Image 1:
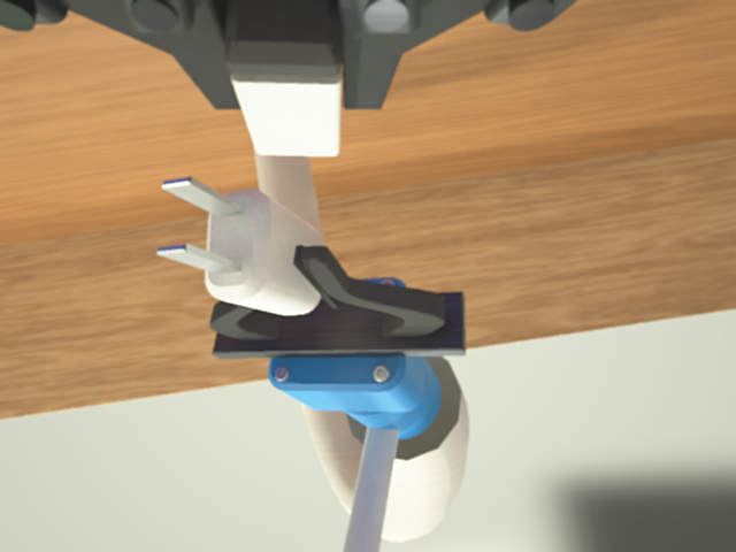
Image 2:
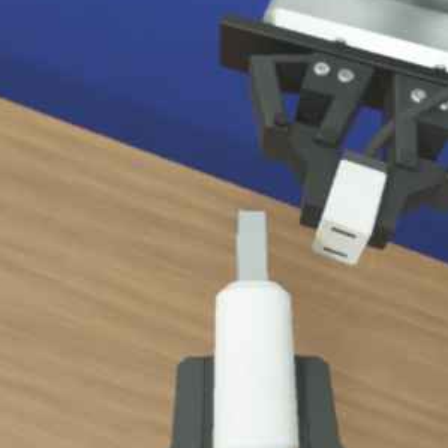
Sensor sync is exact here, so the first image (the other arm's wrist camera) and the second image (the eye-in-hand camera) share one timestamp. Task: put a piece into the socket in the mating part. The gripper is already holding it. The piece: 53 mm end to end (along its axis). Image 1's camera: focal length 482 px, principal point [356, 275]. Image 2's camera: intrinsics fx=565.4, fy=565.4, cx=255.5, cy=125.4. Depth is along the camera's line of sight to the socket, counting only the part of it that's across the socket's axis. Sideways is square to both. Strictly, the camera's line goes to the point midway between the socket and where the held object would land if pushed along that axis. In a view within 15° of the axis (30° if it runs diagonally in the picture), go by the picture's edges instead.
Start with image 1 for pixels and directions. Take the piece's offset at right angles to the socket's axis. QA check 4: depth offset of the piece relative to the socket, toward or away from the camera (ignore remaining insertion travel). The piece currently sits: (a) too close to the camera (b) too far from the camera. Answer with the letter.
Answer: a

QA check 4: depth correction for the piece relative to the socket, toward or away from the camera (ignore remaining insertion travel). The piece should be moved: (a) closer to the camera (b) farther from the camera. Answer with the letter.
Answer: b

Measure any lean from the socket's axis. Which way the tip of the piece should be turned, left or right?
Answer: It should be turned to the right.

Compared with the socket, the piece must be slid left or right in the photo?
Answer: Right
